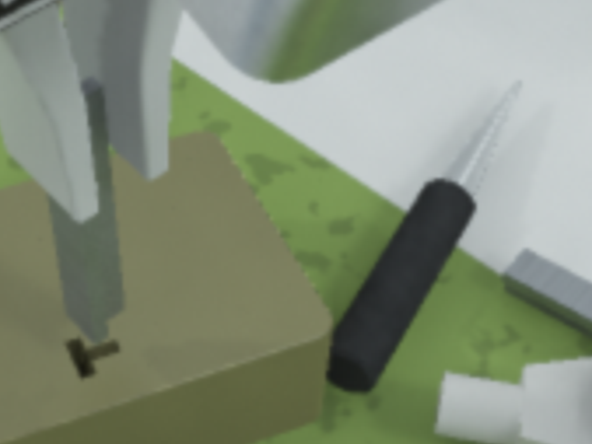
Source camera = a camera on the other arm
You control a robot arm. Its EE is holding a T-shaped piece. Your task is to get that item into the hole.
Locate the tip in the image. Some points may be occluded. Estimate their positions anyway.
(100, 317)
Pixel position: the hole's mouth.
(95, 352)
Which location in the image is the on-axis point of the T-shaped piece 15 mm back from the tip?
(94, 270)
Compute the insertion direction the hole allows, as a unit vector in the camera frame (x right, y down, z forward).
[0.05, 0.65, 0.75]
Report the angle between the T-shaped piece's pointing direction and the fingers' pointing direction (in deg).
0.0 deg
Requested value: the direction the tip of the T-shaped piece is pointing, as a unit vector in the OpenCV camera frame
[0.07, 0.62, 0.78]
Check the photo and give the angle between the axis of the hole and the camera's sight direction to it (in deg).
37.2 deg
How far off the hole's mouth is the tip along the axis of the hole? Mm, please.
11.5 mm
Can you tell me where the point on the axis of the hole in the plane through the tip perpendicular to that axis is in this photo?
(92, 317)
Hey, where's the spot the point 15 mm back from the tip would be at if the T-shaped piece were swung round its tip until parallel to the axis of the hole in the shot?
(96, 267)
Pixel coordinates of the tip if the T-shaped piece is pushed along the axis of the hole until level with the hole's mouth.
(103, 352)
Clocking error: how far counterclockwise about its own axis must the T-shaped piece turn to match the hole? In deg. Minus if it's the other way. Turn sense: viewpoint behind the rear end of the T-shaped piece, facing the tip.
-15.7
